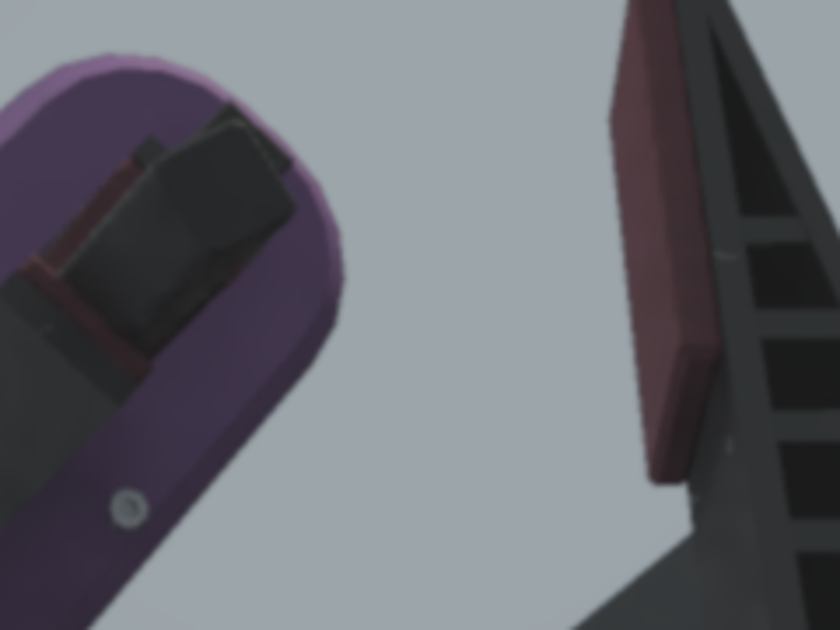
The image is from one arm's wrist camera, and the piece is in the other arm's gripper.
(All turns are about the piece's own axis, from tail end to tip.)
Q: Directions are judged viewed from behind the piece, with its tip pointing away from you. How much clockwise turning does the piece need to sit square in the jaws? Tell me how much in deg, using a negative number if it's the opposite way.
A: 17
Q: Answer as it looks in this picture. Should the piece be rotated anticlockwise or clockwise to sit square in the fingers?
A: anticlockwise
